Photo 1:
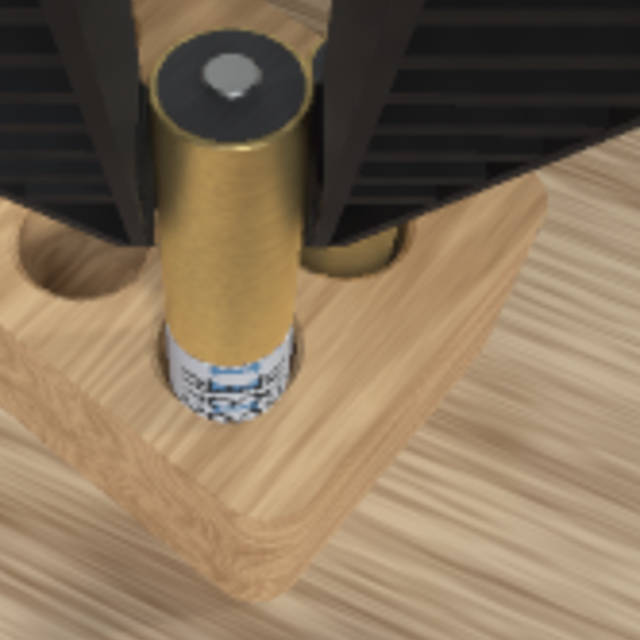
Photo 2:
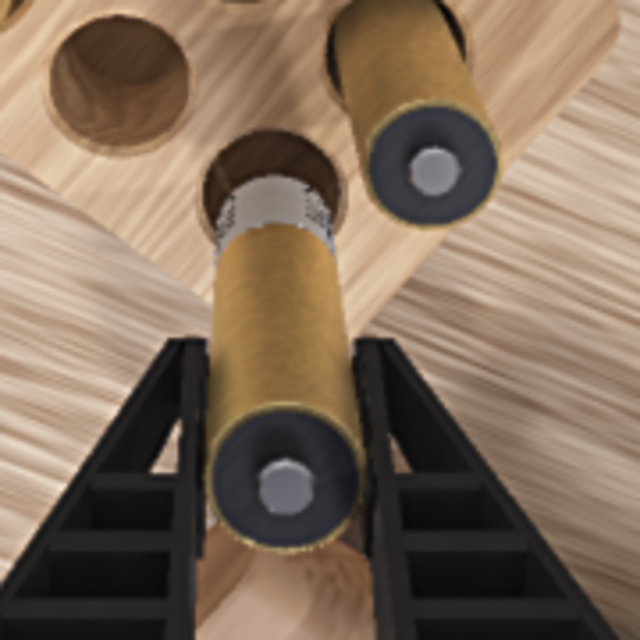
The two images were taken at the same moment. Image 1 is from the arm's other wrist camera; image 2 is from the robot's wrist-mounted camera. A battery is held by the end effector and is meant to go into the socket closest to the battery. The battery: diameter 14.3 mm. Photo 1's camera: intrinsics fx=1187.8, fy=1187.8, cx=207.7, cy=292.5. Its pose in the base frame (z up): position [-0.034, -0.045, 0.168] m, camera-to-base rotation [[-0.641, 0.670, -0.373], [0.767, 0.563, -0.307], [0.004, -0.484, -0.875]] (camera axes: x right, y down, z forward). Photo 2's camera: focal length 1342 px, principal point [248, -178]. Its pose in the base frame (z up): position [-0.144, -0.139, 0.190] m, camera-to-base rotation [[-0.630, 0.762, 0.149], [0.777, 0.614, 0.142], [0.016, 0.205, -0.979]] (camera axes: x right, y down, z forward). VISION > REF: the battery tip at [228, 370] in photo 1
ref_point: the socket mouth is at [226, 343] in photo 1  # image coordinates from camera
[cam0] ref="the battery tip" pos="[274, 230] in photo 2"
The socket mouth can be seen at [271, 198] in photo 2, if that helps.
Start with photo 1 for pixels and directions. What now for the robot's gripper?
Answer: Tilt the battery's rear end 4° toward the viewer, pivoting on its leading end. Shift the battery 0.4 cm away from the viewer. Then push it straight in.
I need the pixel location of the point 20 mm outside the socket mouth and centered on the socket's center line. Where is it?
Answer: [229, 260]
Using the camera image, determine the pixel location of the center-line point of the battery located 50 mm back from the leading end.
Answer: [230, 83]
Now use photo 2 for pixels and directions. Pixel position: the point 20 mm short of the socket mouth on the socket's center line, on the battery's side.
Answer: [277, 285]
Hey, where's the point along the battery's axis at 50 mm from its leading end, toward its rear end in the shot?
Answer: [285, 480]
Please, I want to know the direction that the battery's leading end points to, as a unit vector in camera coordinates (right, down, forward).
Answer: [0.00, -0.13, 0.99]
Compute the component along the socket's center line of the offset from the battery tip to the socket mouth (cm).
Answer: 0.1 cm
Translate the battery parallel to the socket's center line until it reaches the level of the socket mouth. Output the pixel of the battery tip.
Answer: [274, 227]
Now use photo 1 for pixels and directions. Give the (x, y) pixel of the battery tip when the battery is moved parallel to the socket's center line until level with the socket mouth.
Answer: [228, 372]
